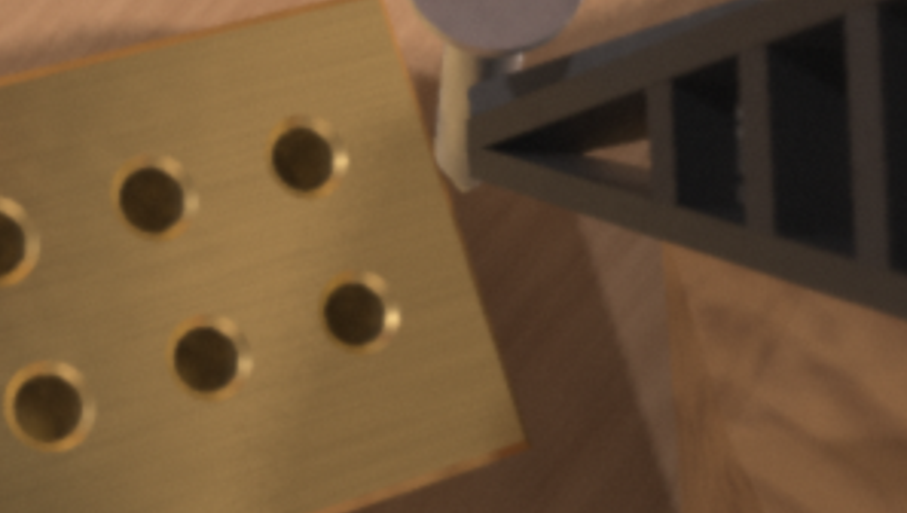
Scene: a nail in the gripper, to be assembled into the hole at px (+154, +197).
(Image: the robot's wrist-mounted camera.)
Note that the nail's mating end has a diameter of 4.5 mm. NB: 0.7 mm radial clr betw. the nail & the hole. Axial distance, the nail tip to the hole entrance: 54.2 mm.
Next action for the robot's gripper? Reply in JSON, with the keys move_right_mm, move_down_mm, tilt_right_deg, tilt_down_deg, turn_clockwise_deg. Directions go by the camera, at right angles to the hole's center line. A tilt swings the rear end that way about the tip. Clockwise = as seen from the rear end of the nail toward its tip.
{"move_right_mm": -7.4, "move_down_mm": -10.2, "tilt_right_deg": 19, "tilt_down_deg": 7, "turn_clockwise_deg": 0}
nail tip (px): (465, 186)
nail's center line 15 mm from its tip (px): (476, 100)
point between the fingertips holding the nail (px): (510, 43)
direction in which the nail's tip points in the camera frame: [-0.08, 0.21, 0.97]
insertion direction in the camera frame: [-0.41, 0.09, 0.91]
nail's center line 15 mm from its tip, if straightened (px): (558, 133)
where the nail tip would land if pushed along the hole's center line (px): (234, 318)
